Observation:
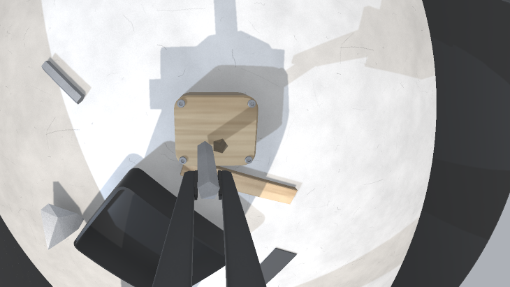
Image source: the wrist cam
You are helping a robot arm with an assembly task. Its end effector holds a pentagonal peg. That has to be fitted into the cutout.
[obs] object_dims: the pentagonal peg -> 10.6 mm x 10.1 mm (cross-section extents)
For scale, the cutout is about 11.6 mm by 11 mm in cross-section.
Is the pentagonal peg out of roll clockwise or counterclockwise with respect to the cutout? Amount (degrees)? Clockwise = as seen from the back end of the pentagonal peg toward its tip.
Counterclockwise, 15°
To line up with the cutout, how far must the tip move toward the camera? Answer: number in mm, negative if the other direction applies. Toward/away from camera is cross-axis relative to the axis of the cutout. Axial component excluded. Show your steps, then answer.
Tip at [204, 148], cutout at [220, 146]
Gap along the axis ≈ 6.7 mm
Pushed straight in, it lands at [204, 145]
Its miss has a component of 2.6 px toward the camera
Scale that way ≈ 1.29 px/mm
Offset = 2.6 / 1.29 = 2.0 mm
Answer: -2.0
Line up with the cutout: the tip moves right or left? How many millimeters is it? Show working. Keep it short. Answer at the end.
Tip at [204, 148], cutout at [220, 146]
Gap along the axis ≈ 6.7 mm
Pushed straight in, it lands at [204, 145]
Its miss has a component of 15.2 px left
Scale that way ≈ 1.36 px/mm
Offset = 15.2 / 1.36 = 11.2 mm
Answer: Right, 11.2 mm
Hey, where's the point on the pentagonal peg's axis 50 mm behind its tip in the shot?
[207, 185]
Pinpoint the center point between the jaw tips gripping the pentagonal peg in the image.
[207, 173]
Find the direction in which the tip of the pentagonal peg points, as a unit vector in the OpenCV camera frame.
[-0.02, -0.31, 0.95]
